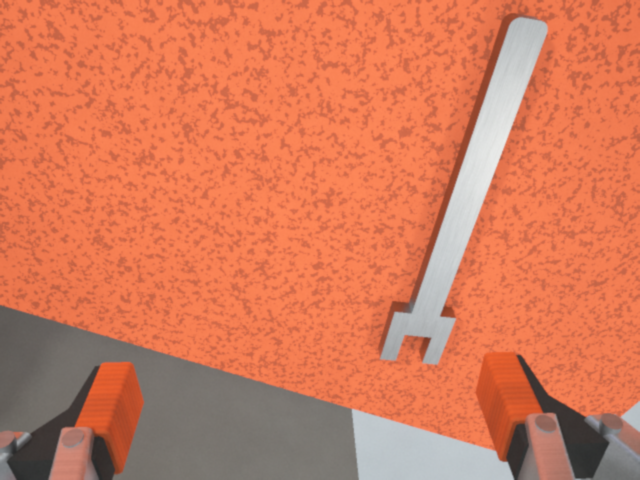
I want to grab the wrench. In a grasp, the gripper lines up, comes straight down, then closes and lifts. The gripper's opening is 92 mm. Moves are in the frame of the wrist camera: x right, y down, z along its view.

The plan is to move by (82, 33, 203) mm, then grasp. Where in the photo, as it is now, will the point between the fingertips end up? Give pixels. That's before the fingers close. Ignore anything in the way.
(441, 346)

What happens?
It swings in the fingers, since they grip too far from its center of mass.
